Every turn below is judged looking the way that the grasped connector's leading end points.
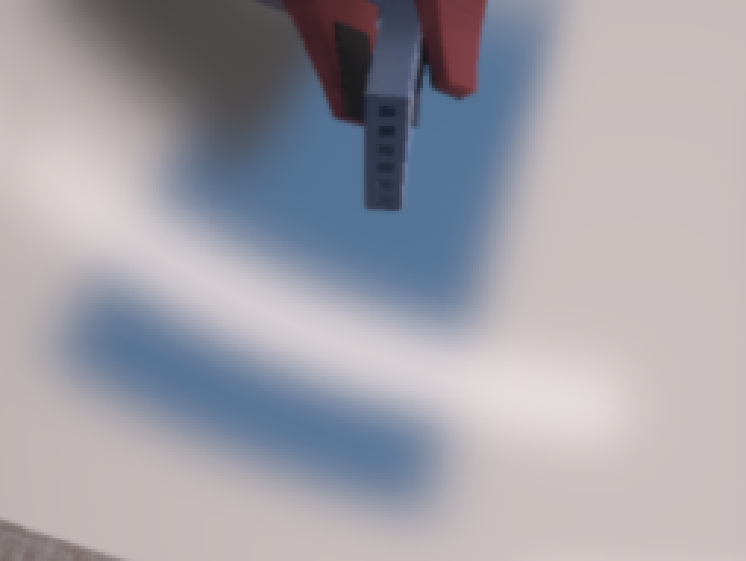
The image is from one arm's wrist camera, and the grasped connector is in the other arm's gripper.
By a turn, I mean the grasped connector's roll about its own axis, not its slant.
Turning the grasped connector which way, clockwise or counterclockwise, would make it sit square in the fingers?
clockwise
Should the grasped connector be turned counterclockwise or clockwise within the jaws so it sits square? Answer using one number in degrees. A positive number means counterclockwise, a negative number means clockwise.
-32
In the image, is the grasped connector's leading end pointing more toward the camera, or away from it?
toward
